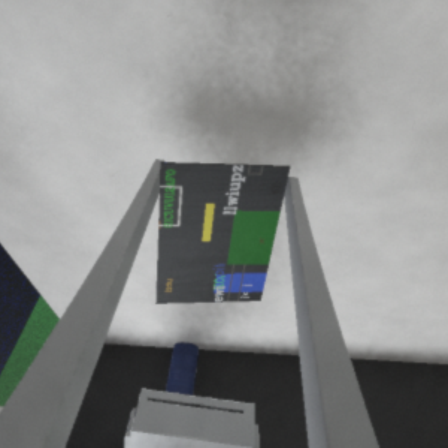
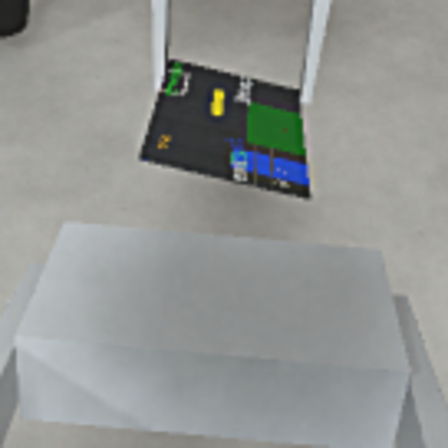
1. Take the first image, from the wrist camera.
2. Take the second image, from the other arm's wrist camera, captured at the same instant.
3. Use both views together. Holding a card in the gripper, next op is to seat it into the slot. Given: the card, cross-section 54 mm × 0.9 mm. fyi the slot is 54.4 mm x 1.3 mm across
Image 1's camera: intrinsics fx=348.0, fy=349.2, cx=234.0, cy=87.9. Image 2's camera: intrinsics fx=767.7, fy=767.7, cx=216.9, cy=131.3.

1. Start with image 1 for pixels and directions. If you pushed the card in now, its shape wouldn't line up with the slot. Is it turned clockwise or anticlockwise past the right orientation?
It's turned anticlockwise past it.

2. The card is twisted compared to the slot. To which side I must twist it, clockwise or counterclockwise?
Clockwise

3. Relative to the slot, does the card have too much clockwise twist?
No.

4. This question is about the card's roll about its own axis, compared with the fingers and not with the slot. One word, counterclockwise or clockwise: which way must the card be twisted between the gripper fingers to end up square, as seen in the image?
clockwise

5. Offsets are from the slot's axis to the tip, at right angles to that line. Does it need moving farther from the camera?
No.

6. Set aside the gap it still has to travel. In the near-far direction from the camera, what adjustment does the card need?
Move it nearer the camera.

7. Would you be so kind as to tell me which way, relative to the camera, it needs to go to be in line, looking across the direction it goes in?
Toward the camera
